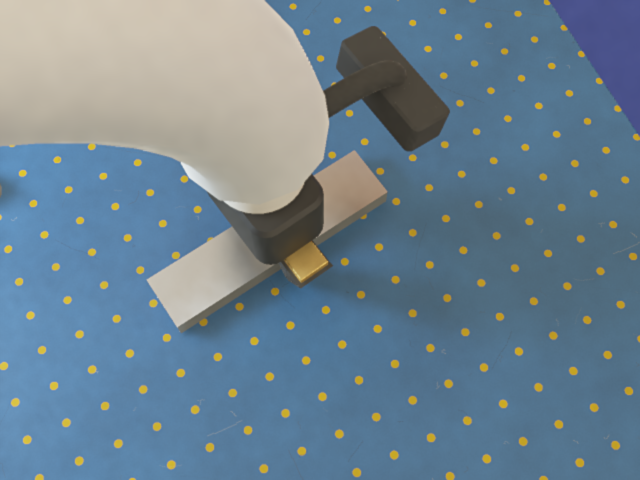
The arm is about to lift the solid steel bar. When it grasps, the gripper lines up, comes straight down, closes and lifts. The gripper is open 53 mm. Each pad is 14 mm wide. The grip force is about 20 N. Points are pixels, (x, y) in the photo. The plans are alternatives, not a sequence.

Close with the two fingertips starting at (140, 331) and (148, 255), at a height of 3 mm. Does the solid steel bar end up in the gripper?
No

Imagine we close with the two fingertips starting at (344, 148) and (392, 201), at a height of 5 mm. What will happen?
It swings in the fingers, since they grip too far from its center of mass.

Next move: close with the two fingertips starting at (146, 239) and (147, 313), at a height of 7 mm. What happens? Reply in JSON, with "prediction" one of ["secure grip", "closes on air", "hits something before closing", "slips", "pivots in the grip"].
{"prediction": "slips"}
